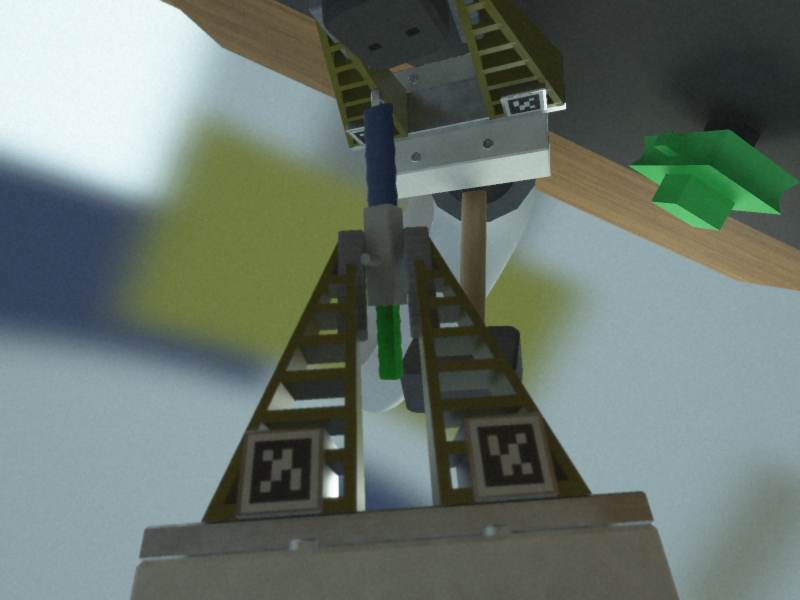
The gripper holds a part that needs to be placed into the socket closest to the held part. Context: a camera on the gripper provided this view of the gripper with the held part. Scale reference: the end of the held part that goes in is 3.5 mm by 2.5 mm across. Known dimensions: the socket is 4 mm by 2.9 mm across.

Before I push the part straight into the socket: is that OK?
Yes. It's lined up and straight, so slide it straight in.

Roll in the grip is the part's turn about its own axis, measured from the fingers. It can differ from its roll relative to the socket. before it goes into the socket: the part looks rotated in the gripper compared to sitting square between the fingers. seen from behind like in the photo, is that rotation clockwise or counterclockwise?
counterclockwise

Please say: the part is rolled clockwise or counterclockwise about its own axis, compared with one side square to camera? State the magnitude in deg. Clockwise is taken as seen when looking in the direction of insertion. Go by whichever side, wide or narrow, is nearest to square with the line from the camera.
Unclear from this view: somewhere between 14° counterclockwise and 48° counterclockwise. A closer look or another angle would help.

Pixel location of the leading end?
(376, 89)

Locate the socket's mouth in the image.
(374, 47)

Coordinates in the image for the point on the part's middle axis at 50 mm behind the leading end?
(384, 249)

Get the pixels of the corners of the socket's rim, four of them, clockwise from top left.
(366, 46), (377, 42), (382, 47), (371, 51)

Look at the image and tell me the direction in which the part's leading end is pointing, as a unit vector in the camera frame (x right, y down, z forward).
[-0.05, -1.00, 0.03]

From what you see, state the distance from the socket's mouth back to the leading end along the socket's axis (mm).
13 mm

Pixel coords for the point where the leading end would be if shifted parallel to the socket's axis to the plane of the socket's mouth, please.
(374, 46)

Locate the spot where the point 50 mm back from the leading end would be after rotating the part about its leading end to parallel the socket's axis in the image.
(385, 249)

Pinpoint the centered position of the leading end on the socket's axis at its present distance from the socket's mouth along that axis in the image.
(377, 89)
